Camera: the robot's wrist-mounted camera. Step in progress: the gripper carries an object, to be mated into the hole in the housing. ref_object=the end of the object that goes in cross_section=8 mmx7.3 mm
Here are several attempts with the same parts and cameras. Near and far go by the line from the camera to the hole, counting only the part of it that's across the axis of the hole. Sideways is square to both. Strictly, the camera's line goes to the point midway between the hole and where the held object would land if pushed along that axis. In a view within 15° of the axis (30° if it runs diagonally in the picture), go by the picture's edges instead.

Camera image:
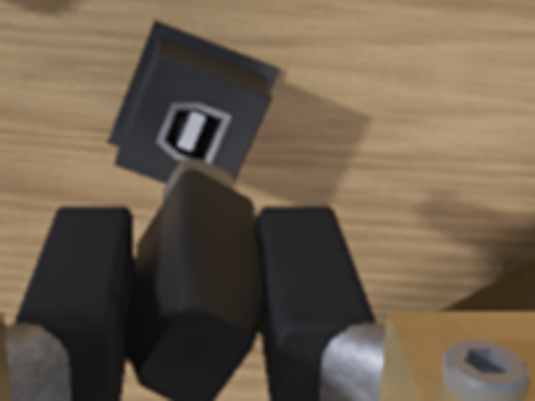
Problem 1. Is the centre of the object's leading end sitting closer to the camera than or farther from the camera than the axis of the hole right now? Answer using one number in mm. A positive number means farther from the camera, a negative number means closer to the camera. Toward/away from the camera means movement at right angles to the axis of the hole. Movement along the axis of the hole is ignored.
1.1
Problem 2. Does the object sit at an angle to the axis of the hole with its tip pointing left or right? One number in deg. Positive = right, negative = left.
0
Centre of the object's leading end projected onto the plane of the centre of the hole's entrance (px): x=195, y=139

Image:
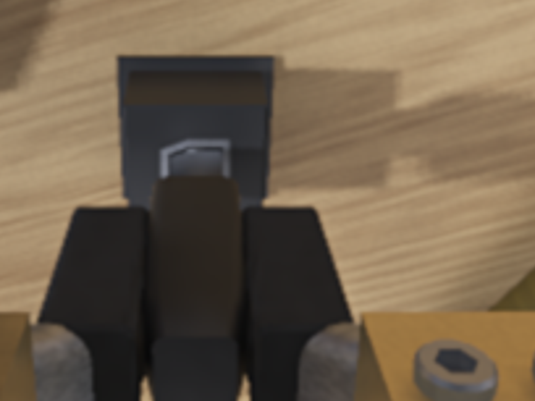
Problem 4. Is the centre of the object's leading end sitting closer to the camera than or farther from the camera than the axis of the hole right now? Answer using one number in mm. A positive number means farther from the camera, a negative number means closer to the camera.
0.0
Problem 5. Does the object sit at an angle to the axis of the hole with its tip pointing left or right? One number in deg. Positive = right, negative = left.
0
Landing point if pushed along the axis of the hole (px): x=195, y=172

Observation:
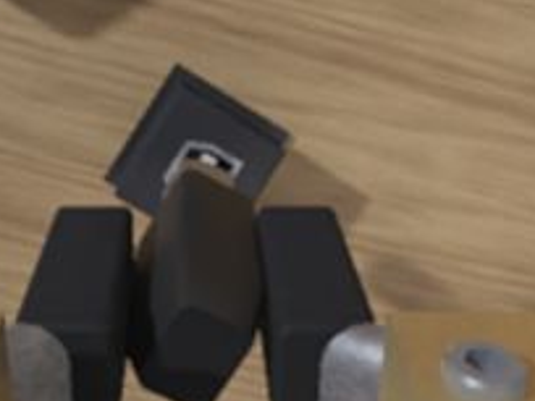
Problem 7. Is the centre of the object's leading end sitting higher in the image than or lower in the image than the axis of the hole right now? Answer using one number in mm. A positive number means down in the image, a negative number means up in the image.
-1.9
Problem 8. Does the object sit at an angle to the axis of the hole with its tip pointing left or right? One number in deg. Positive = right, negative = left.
3
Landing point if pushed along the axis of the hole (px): x=191, y=163

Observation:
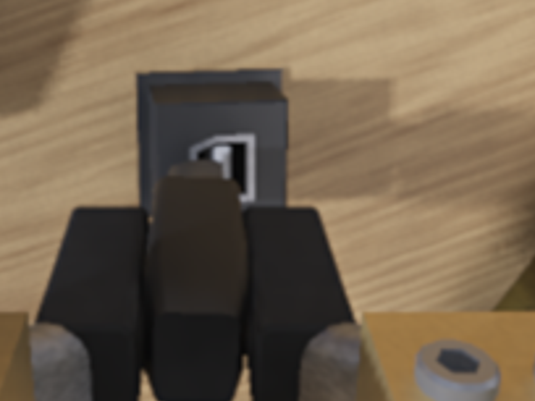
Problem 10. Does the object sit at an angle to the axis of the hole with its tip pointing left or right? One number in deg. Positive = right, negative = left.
8
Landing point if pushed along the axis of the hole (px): x=191, y=174

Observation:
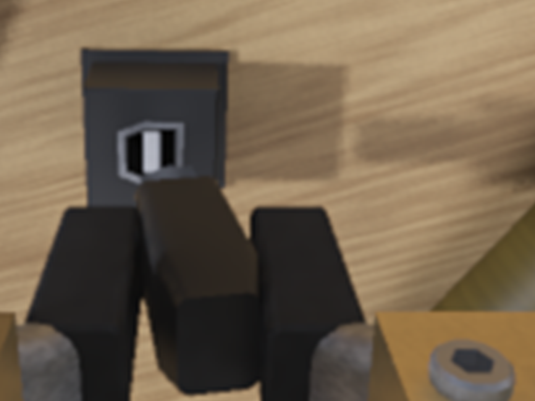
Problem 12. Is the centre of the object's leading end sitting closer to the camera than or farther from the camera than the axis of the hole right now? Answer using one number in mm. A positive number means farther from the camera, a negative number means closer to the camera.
2.4
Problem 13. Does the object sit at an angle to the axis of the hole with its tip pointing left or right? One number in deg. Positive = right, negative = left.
-9
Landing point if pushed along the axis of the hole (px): x=167, y=170
